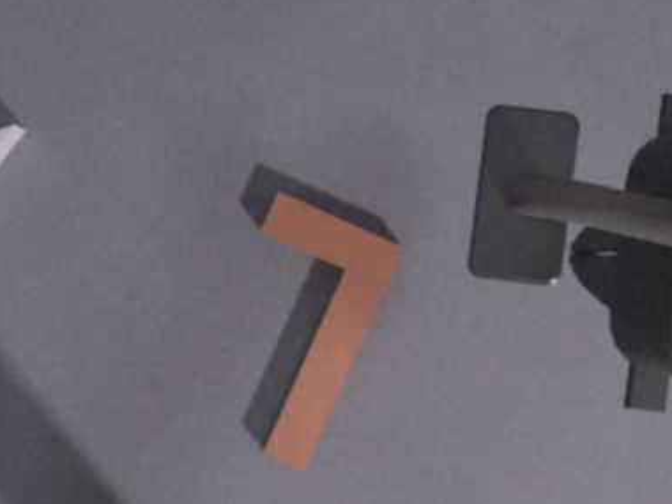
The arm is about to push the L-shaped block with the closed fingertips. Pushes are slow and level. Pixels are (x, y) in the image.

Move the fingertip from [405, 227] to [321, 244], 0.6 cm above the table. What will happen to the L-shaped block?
It slides, and turns counterclockwise by about 15° (seen from above).
